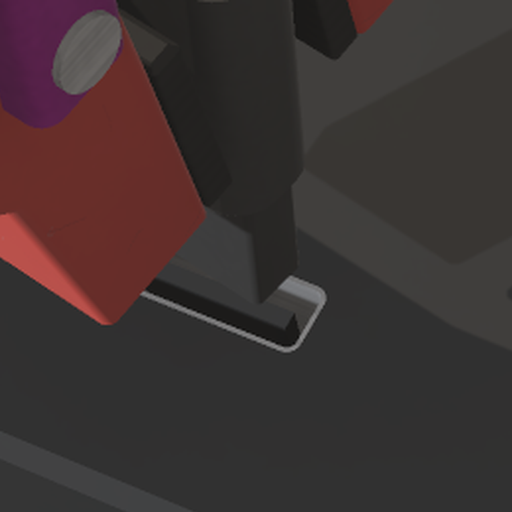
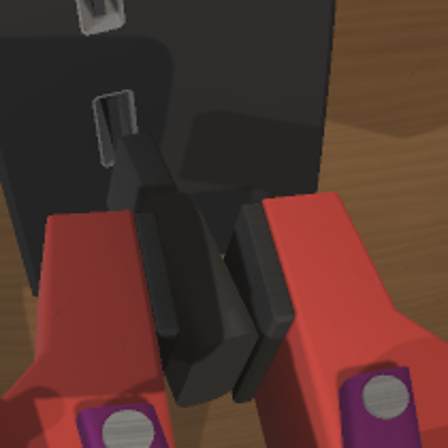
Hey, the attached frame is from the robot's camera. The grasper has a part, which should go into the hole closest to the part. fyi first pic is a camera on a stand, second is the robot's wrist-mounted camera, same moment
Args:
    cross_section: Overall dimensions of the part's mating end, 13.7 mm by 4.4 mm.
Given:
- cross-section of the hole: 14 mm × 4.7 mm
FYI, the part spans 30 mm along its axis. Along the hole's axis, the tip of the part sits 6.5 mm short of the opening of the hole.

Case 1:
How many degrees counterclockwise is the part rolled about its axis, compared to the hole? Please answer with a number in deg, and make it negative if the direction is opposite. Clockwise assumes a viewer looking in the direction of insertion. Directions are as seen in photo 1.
-11
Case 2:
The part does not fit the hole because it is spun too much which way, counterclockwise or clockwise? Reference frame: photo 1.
clockwise
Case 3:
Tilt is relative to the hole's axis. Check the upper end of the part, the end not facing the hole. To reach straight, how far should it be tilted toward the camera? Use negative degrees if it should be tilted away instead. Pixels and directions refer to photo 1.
4°
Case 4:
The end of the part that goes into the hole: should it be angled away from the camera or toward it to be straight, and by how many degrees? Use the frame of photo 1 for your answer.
Away from the camera, 4°
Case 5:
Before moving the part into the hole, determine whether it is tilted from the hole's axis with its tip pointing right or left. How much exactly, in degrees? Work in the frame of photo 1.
6° left
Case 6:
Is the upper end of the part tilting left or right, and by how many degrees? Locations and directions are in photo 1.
Right, 6 degrees
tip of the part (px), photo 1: (197, 233)
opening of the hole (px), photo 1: (214, 285)
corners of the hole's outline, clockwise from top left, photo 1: (139, 220), (325, 294), (291, 350), (104, 275)
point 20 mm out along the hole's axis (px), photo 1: (161, 115)
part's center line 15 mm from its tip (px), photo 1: (177, 84)
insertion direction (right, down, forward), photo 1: [0.03, 0.44, 0.90]
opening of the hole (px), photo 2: (117, 130)
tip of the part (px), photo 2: (127, 167)
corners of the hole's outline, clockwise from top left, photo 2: (94, 99), (130, 90), (138, 158), (104, 166)
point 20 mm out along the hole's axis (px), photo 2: (152, 255)
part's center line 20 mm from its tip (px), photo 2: (184, 297)
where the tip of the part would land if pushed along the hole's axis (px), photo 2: (116, 129)
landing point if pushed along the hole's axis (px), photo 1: (214, 285)
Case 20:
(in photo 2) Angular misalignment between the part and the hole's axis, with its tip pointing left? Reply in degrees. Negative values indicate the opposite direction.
6
